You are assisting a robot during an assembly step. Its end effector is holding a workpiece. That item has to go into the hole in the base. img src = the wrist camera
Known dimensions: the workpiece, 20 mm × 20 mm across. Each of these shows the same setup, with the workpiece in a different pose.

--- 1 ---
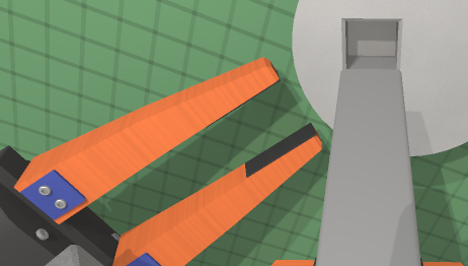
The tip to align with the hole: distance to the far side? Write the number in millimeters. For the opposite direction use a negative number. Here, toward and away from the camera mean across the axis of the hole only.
0.2

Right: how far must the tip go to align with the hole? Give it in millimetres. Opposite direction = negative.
0.0

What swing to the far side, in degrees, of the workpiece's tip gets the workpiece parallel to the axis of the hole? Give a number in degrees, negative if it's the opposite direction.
0

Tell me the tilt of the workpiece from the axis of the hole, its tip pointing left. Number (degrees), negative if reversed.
0

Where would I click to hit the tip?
(370, 97)

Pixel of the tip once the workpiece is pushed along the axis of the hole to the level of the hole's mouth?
(371, 48)

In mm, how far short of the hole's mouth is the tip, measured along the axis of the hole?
44.8 mm

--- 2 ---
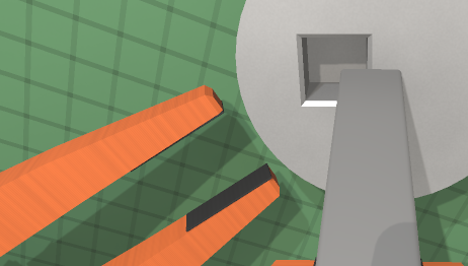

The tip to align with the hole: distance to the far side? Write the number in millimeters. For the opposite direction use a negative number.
-8.4

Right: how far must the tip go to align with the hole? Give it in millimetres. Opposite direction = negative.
-11.7

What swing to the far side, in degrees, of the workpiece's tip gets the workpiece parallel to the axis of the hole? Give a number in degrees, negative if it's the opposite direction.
5

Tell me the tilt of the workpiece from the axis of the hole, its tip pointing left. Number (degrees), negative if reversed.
-2

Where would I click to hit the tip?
(370, 97)

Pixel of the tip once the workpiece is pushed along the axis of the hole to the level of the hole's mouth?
(370, 96)

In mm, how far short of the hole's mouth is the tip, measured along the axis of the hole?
1.3 mm

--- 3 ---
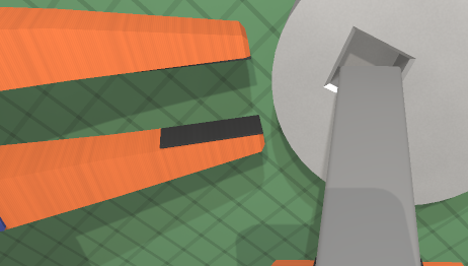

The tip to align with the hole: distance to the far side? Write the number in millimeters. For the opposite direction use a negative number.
-2.5

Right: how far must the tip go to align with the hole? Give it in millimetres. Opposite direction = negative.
-0.5

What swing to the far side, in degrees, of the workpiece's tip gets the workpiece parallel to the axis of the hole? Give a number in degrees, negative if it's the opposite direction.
1

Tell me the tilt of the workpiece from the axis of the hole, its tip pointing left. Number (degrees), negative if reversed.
0

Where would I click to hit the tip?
(370, 94)

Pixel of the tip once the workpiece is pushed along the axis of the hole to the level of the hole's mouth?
(370, 79)

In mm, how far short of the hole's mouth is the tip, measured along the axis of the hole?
11.8 mm

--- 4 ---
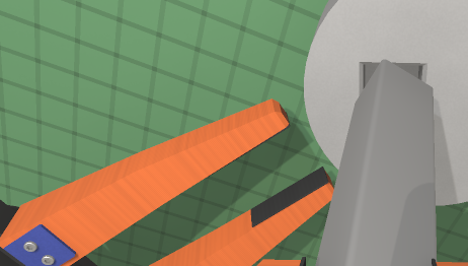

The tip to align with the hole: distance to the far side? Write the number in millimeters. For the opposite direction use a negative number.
5.8

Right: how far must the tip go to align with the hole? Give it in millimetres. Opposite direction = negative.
-0.4

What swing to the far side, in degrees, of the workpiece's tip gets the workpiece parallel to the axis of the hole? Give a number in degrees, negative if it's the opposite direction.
0

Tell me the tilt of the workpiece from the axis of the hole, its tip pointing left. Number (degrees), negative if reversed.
-3

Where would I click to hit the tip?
(393, 97)

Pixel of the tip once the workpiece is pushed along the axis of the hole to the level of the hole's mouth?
(393, 79)

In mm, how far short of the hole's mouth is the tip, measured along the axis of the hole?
14.3 mm

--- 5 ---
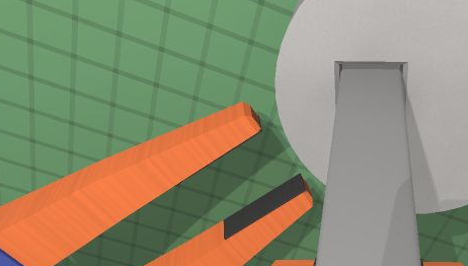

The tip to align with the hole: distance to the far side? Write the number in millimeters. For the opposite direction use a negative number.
0.0

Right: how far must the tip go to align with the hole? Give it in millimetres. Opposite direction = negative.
0.0

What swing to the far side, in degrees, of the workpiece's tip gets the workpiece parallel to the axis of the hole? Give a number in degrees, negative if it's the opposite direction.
0

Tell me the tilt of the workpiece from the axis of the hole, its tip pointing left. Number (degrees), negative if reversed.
0

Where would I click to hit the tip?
(370, 97)

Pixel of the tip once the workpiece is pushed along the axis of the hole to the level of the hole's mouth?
(370, 96)

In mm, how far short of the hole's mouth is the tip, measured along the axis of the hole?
1.2 mm

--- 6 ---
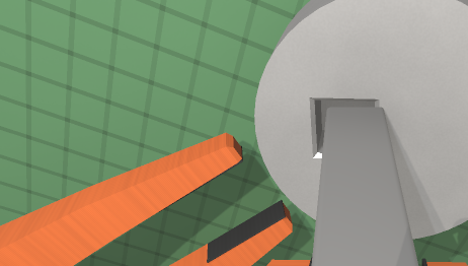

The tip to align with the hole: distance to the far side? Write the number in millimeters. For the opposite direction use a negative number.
0.6

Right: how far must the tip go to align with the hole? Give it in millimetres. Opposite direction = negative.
-4.0

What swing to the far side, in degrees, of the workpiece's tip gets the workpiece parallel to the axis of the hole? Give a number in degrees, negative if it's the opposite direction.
-8

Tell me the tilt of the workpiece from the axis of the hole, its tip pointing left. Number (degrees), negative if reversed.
3

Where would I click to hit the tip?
(355, 134)

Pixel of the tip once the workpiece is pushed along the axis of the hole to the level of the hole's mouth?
(355, 129)

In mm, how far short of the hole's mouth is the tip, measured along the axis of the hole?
3.7 mm

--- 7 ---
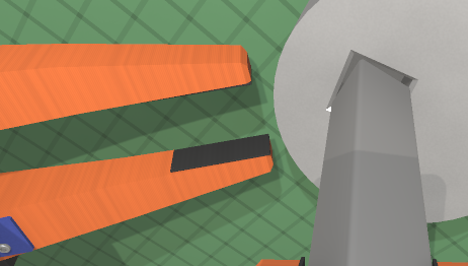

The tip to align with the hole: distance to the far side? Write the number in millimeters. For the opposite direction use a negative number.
-0.1

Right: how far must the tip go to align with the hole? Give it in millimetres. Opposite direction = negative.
0.0

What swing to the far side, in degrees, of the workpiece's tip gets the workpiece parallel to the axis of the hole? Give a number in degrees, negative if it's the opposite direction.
-4

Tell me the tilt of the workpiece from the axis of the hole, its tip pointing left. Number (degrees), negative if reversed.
5

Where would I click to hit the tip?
(370, 97)

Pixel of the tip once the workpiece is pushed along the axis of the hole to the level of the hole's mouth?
(370, 95)

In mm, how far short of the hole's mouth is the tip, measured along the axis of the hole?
1.5 mm

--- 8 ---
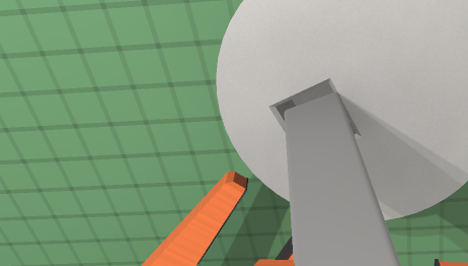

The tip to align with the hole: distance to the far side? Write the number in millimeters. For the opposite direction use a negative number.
-0.1

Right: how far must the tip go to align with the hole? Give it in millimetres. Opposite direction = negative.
-2.0

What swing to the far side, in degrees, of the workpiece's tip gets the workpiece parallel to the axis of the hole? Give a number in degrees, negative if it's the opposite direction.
-8

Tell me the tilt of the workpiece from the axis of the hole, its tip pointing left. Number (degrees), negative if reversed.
9

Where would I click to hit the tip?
(320, 127)

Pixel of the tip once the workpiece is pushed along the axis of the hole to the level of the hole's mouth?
(321, 123)

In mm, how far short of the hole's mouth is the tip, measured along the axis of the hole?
2.4 mm
